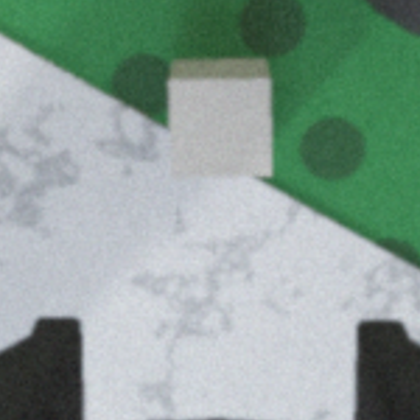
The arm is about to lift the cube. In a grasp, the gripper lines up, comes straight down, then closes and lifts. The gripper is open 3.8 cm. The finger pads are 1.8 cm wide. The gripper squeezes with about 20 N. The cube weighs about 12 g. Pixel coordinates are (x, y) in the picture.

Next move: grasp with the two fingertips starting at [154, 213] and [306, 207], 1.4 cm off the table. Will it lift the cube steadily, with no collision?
No.
